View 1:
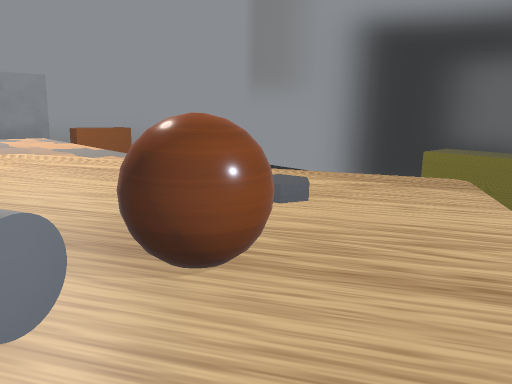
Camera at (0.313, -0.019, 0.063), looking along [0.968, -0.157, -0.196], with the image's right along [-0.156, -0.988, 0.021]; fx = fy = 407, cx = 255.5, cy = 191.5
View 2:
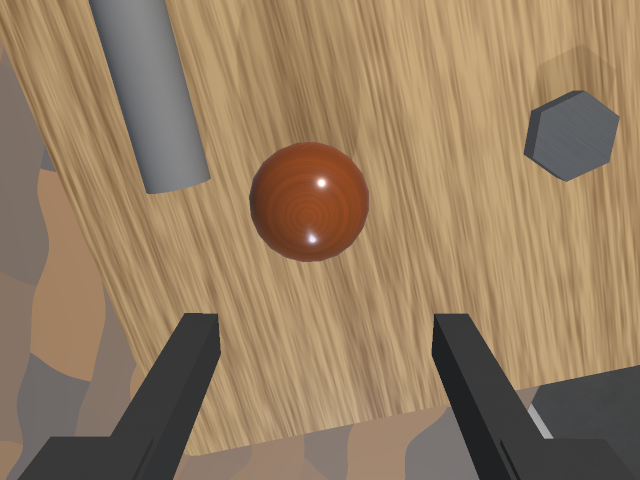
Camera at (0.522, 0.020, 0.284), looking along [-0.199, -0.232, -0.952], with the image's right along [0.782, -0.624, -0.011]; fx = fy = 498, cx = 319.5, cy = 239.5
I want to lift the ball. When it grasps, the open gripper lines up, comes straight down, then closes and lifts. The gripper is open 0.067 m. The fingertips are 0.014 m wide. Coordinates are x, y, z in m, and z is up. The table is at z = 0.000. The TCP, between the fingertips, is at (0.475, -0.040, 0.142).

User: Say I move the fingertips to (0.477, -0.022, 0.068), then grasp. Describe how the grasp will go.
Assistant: The fingers miss it, and close on air.

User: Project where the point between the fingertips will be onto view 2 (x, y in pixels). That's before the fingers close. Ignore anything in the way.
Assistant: (305, 223)

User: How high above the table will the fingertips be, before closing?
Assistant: 0.068 m

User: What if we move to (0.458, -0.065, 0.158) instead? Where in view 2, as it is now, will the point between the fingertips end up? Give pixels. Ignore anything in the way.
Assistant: (333, 447)

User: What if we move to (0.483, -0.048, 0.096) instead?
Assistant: (353, 281)

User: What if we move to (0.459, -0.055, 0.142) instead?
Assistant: (318, 390)

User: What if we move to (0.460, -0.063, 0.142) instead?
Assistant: (334, 404)
